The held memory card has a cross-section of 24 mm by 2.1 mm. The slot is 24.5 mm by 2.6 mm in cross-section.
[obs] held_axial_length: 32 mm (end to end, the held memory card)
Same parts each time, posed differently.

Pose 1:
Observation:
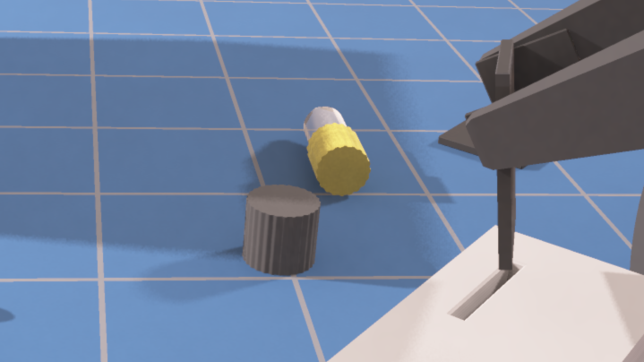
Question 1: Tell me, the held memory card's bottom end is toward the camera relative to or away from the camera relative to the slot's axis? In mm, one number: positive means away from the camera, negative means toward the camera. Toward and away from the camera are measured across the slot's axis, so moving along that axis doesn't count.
-1.0
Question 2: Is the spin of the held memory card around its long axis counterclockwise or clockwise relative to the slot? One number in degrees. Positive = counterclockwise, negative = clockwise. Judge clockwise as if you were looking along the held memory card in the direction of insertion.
22
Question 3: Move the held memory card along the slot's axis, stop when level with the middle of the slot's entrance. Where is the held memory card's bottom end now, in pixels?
[498, 292]
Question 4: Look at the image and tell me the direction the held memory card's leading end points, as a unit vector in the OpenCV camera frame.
[0.08, 0.95, 0.29]
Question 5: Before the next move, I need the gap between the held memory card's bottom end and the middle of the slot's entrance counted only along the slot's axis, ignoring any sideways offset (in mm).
9.7 mm

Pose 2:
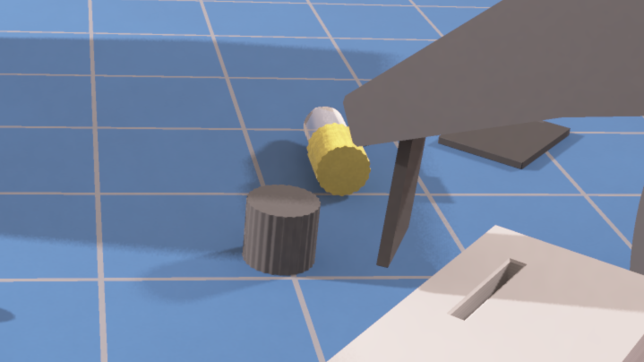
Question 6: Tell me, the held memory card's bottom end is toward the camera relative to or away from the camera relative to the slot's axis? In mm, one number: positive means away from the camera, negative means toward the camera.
6.1
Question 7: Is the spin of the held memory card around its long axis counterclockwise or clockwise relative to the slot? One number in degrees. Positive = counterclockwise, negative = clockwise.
19
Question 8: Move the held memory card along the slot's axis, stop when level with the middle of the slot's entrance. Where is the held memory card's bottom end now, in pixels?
[391, 255]
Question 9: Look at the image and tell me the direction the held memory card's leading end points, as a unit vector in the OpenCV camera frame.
[-0.14, 0.95, 0.28]
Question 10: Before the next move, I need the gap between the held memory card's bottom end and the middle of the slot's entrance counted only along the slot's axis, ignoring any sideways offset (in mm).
1.9 mm

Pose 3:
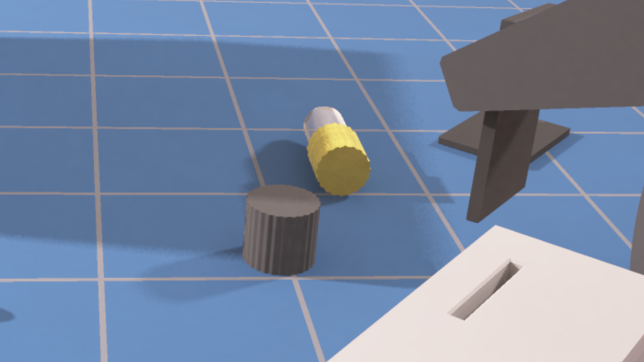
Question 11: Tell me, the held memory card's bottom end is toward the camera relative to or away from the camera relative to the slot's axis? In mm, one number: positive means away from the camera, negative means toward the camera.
-2.2
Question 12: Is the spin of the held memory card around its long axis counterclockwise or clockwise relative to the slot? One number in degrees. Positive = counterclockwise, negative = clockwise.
5
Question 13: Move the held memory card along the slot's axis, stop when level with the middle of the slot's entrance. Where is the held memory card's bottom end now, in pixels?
[481, 293]
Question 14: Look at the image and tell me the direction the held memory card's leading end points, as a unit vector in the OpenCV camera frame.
[-0.10, 0.95, 0.30]
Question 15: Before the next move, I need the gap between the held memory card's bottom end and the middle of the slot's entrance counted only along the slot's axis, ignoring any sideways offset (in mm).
17.0 mm

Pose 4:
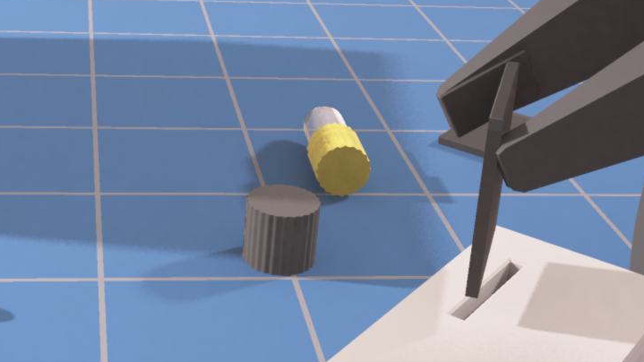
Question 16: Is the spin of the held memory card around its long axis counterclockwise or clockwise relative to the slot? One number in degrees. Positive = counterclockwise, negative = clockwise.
18
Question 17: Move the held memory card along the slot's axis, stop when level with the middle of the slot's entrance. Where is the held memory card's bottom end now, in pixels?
[476, 286]
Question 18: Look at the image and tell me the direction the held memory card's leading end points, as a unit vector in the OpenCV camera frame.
[-0.02, 0.89, 0.45]
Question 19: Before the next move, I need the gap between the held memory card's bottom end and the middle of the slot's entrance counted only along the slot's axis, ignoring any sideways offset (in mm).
4.9 mm

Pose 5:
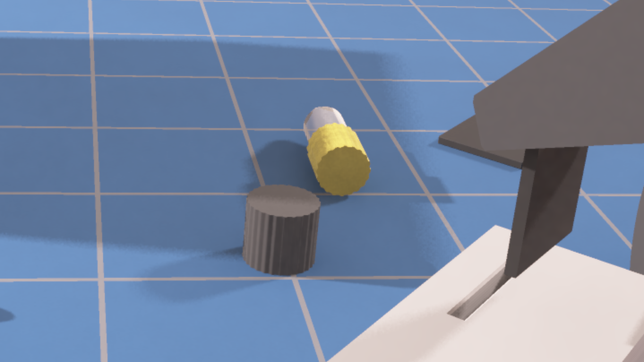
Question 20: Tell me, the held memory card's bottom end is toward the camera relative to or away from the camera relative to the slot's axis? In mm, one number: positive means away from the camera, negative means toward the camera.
-1.6
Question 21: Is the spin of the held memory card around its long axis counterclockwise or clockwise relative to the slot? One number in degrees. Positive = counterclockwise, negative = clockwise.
0
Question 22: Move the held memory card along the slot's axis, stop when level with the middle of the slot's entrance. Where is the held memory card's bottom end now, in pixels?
[530, 300]
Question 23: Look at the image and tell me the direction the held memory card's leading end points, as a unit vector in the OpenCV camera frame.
[-0.07, 0.93, 0.37]
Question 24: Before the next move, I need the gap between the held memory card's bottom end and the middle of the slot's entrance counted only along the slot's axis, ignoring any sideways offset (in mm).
9.2 mm

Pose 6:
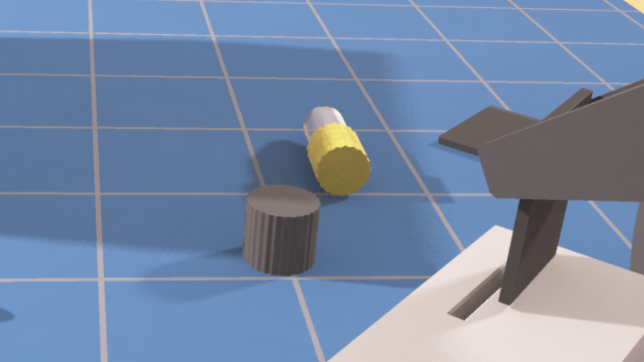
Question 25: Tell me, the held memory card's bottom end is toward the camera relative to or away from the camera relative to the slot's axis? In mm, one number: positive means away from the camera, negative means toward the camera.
5.4
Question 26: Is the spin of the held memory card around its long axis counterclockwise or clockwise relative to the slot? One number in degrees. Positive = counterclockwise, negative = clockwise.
3
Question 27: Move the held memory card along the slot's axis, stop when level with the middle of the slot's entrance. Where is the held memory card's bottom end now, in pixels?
[527, 280]
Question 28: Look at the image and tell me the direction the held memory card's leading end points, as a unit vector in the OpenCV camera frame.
[-0.09, 0.92, 0.39]
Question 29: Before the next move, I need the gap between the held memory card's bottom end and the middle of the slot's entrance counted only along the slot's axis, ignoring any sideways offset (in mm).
0.5 mm
